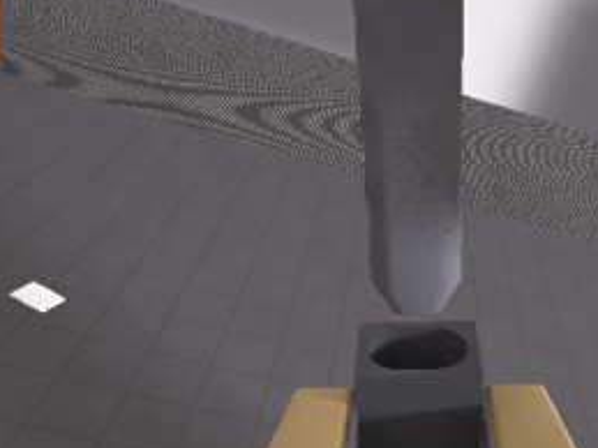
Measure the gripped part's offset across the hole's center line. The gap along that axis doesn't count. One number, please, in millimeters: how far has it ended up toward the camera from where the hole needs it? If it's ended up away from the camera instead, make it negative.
+2.7 mm

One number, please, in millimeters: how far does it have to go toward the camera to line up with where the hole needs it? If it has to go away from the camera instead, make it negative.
-2.7 mm
